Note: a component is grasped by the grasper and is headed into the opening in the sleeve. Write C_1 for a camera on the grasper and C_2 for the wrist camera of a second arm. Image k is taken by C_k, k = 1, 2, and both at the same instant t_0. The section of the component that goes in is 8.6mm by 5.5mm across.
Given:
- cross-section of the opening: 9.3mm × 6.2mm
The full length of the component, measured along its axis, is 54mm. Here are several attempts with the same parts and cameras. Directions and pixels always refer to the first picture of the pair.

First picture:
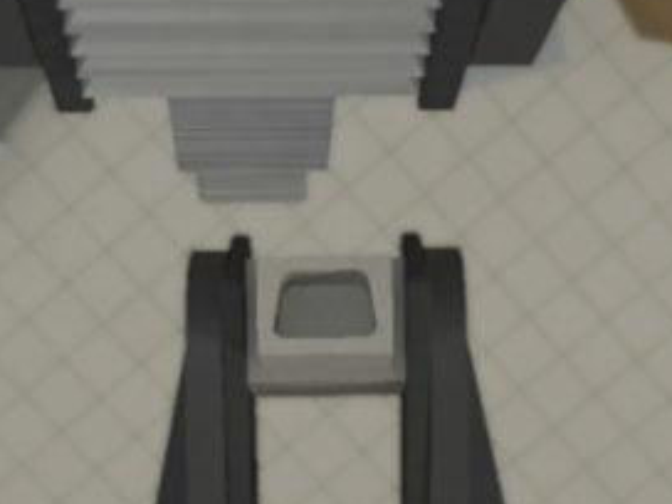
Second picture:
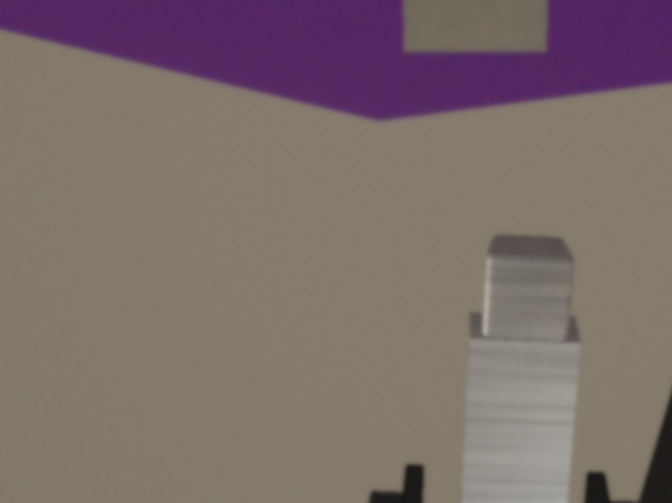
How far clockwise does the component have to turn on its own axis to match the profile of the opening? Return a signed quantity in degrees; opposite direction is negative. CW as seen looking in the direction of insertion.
0.0
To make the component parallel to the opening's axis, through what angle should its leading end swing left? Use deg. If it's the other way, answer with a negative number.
-2.6
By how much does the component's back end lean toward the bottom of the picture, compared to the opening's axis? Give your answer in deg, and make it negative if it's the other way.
-5.7
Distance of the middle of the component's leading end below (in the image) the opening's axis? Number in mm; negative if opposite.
-7.4
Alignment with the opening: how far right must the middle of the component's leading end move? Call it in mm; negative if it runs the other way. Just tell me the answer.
5.4
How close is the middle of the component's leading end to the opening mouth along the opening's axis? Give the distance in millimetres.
20.8 mm

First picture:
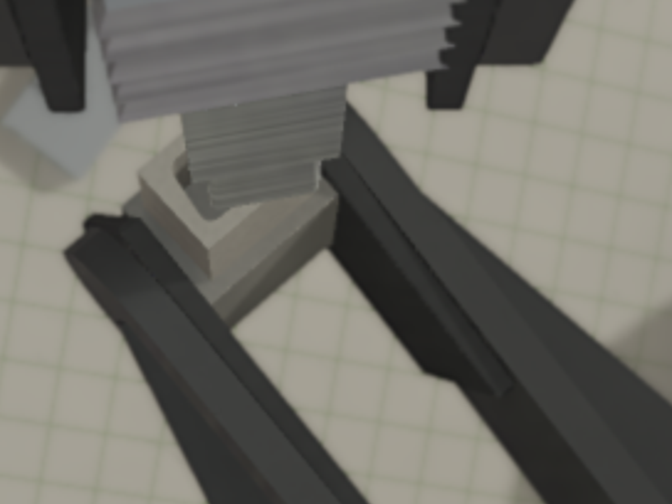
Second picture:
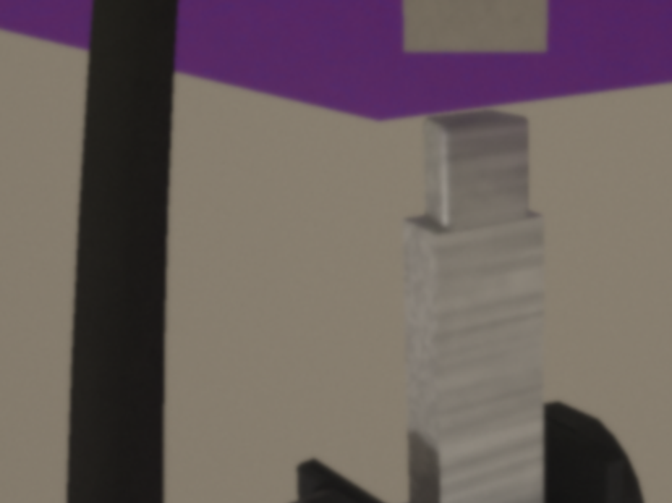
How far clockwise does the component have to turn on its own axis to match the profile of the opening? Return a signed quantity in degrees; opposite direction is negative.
-31.4
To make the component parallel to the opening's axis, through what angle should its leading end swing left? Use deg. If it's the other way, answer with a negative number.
0.4
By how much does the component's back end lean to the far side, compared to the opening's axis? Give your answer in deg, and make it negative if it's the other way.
-0.3
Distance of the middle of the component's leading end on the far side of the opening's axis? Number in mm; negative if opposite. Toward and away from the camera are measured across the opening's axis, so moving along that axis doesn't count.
-2.6
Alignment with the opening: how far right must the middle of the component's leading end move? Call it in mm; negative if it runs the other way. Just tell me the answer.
-2.5
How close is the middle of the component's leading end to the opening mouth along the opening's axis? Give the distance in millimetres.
5.9 mm

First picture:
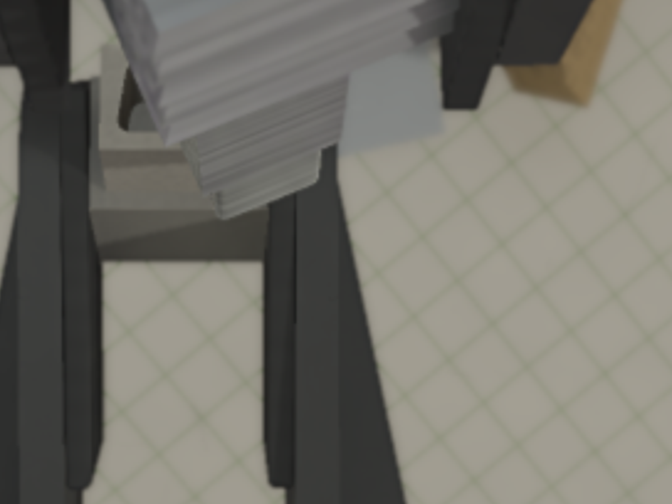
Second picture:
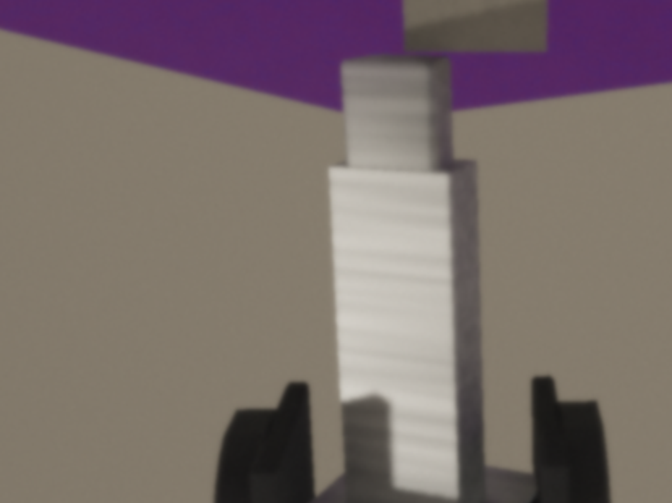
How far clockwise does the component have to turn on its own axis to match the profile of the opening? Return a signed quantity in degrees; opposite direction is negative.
22.8
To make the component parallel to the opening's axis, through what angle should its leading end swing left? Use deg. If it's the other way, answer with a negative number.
1.4
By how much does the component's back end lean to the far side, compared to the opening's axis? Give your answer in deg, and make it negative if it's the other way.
-1.4
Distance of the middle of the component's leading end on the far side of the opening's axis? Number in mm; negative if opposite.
-6.4
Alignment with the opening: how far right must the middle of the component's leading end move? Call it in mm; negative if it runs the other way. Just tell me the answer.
-6.3
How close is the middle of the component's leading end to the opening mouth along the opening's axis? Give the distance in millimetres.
0.3 mm

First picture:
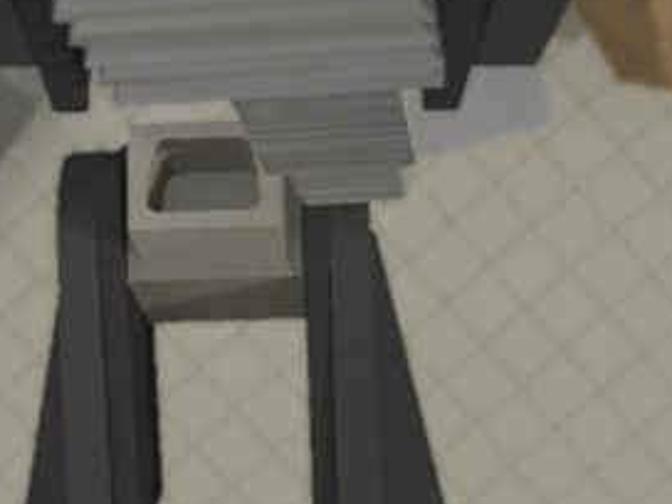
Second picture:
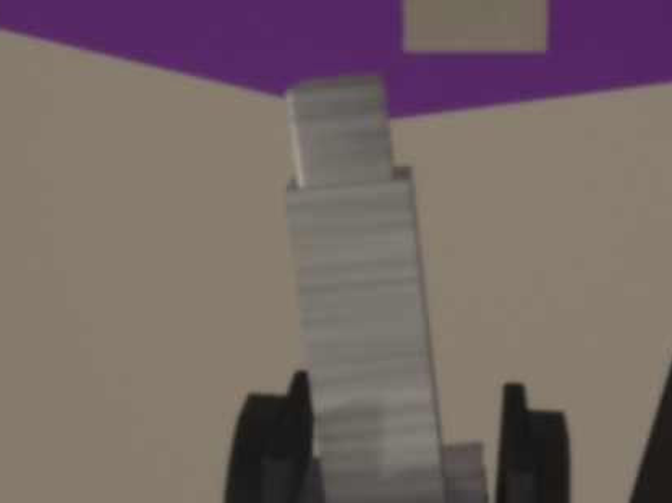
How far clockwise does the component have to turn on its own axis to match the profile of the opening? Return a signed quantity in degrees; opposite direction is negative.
-0.4
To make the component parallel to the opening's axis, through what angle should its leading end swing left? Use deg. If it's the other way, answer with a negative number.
5.5
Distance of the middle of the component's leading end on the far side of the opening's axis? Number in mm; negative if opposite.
-3.0
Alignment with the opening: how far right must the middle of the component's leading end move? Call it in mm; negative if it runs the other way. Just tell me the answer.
-11.9
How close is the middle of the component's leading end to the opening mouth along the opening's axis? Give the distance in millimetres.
3.0 mm

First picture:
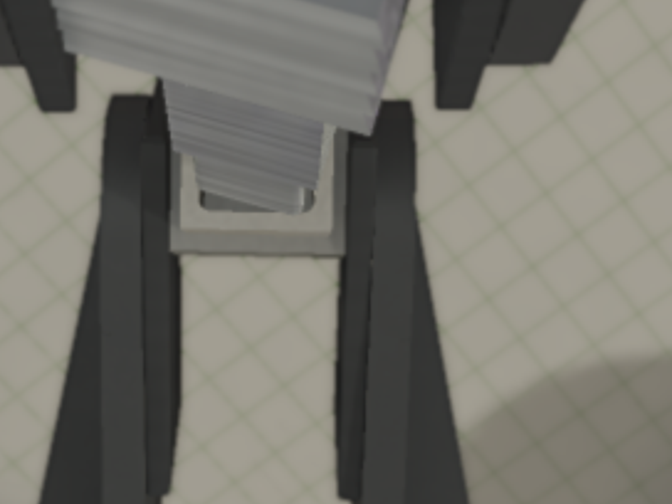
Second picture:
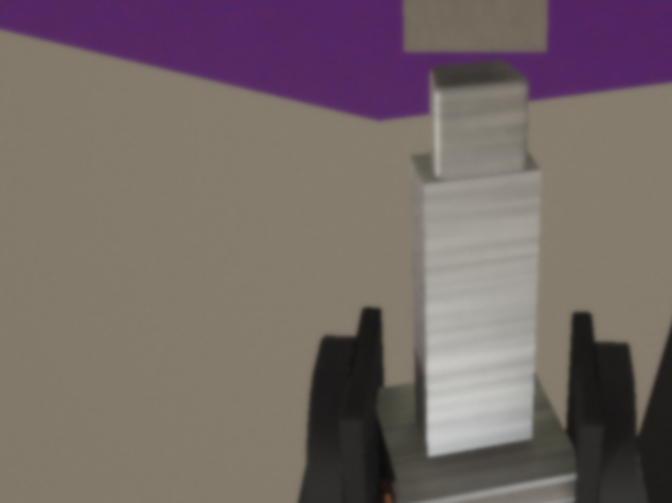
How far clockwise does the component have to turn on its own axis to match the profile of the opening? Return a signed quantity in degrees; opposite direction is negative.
-15.0
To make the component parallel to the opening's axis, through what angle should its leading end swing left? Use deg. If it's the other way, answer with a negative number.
-0.7
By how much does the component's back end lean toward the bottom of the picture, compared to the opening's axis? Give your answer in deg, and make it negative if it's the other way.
-14.1
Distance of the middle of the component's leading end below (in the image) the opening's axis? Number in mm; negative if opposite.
0.1
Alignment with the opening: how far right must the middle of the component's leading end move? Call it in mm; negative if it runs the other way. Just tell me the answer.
0.0
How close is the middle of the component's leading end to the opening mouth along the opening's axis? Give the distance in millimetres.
2.5 mm
